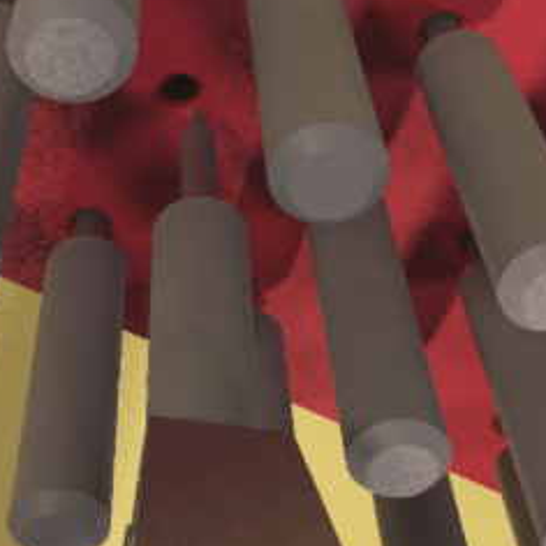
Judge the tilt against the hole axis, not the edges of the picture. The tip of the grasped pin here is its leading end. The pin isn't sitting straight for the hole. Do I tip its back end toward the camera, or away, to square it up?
Toward

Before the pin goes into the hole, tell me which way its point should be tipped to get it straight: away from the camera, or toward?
Away

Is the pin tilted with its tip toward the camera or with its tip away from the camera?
It's tilted 2.6° with its tip toward the camera.

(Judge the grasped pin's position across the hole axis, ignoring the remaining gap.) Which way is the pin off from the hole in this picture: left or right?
right

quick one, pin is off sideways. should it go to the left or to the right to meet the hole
to the left

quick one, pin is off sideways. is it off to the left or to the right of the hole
to the right
